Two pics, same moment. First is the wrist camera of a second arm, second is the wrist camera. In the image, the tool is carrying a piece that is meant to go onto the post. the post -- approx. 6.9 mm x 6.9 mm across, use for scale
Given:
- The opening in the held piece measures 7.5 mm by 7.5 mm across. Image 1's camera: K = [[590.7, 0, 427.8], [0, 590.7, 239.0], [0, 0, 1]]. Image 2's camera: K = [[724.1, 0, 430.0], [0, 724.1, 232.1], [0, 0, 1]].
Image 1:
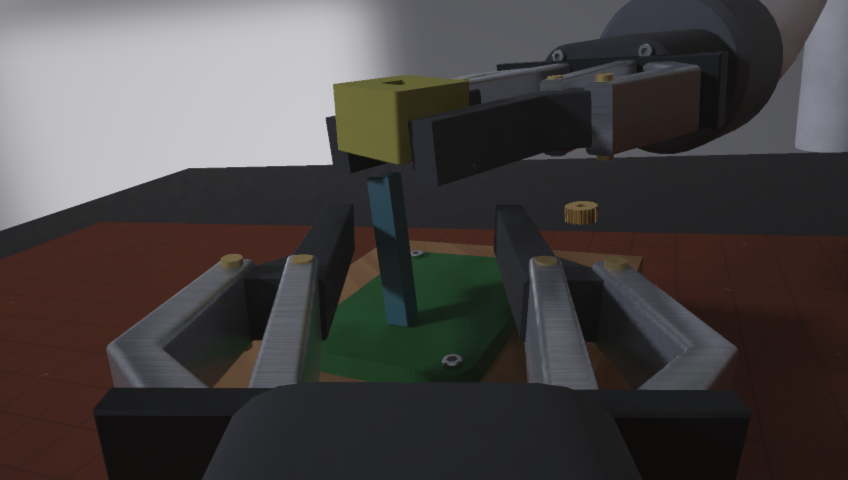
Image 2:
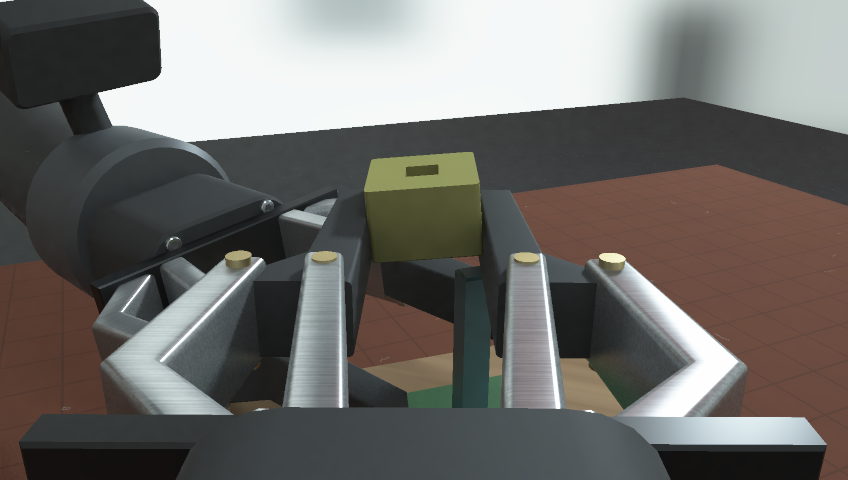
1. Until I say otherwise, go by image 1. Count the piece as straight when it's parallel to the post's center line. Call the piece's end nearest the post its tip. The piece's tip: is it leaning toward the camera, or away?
away
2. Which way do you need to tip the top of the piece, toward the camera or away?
away
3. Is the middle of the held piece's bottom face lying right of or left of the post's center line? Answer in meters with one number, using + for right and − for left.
+0.006
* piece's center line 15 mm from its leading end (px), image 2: x=422, y=177
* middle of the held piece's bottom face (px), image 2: x=427, y=238
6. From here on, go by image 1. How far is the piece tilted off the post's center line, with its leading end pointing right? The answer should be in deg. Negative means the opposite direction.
-4
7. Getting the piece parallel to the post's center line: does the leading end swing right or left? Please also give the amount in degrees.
right, 4°
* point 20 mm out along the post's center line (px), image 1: x=373, y=100
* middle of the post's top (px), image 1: x=383, y=174
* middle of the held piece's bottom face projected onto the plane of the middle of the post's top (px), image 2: x=427, y=269
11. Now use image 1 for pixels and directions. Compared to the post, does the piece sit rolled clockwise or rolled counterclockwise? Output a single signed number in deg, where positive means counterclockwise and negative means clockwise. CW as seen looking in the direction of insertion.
-19
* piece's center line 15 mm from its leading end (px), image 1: x=401, y=89
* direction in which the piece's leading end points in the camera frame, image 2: [0.08, 0.92, 0.38]
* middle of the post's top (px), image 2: x=473, y=271
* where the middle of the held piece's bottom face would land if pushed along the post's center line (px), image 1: x=407, y=179
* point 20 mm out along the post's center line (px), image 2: x=476, y=191
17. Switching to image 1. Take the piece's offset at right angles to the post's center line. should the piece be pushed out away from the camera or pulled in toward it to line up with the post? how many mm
pushed out away from the camera, 9 mm
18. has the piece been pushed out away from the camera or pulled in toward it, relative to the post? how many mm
pulled in toward the camera, 9 mm
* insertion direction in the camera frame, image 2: [-0.01, 0.94, 0.35]
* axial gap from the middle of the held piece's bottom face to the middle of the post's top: 0.008 m
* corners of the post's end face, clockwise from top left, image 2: x=458, y=268, x=480, y=265, x=489, y=274, x=467, y=277
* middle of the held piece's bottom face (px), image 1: x=403, y=148
